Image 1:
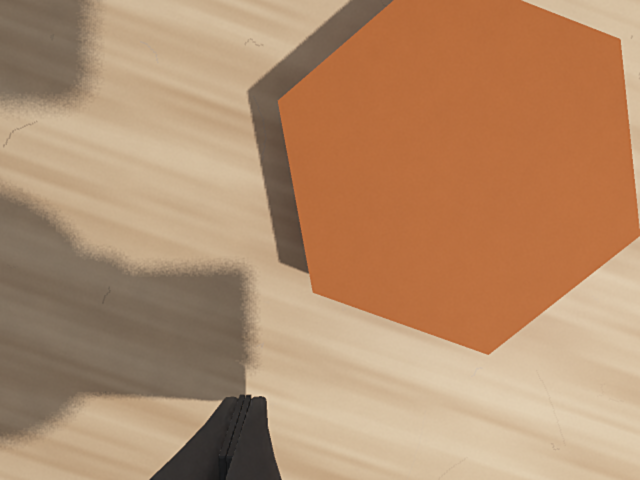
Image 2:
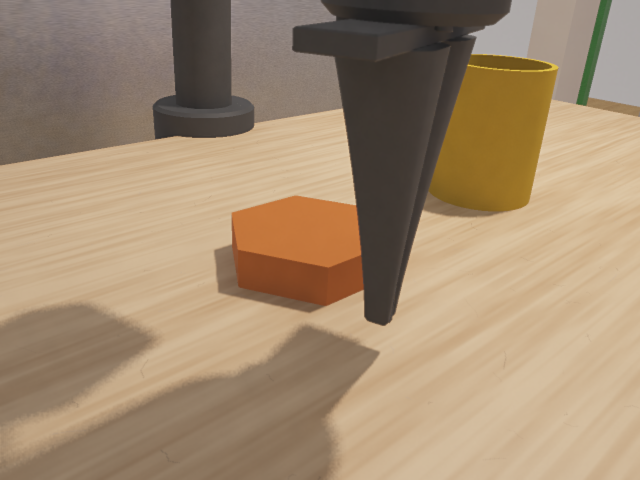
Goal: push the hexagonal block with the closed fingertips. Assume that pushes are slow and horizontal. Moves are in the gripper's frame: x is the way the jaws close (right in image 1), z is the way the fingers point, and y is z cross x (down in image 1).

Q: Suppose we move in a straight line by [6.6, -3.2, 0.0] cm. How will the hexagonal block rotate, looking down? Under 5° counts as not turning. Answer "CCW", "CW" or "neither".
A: CCW
